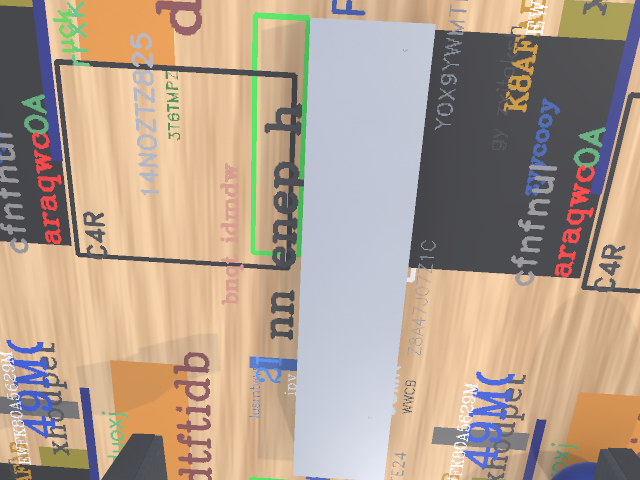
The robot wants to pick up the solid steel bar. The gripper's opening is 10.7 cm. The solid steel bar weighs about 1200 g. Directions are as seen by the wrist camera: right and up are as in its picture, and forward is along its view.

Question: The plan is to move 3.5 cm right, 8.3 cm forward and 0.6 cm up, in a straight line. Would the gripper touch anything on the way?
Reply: No.
